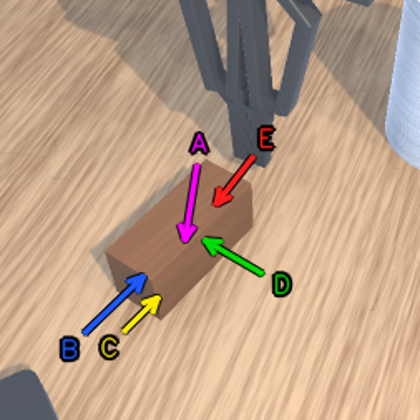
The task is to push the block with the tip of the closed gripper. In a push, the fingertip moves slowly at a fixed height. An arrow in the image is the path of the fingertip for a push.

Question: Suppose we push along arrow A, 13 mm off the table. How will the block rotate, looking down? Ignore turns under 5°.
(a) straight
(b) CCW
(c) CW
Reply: c
